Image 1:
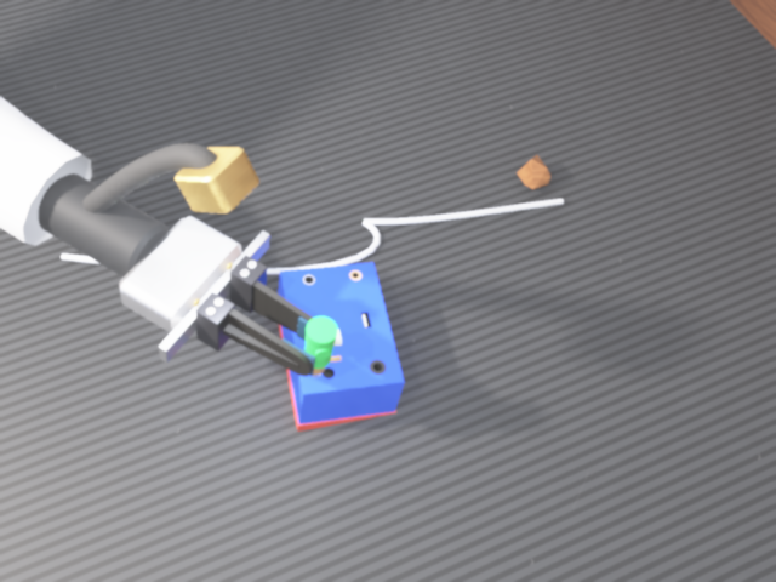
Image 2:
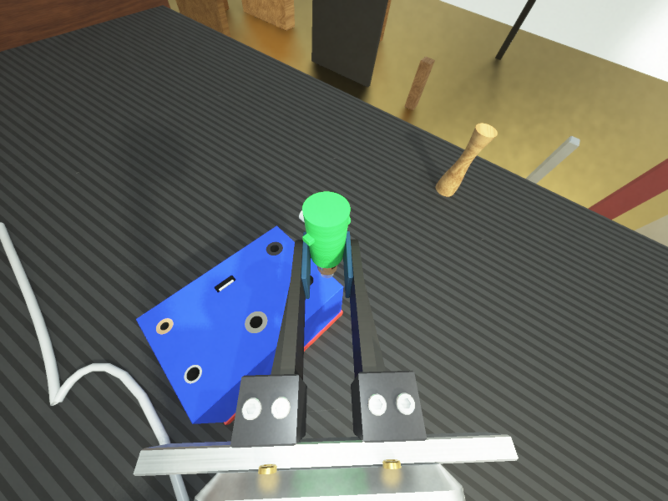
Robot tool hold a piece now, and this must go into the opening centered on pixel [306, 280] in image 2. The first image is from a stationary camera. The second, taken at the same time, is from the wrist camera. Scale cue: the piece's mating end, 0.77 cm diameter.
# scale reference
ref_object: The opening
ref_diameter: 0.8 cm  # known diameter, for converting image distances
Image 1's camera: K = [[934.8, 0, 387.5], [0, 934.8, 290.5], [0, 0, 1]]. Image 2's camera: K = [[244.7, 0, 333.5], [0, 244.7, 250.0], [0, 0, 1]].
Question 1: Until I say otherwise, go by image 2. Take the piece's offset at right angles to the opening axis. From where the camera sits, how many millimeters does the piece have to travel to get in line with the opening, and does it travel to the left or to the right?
12 mm, to the left
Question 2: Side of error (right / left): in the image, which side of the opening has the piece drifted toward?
Right
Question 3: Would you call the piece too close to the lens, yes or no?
Yes
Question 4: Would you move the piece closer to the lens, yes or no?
No
